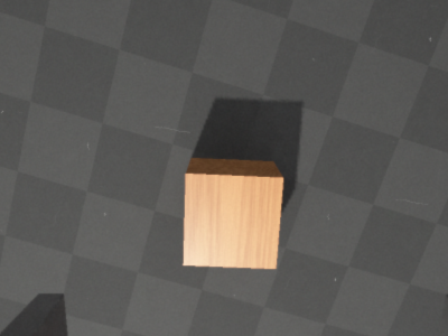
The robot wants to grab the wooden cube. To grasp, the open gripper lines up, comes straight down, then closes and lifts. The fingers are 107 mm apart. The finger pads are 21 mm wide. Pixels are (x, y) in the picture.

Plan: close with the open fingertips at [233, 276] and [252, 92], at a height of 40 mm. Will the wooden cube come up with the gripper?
Yes
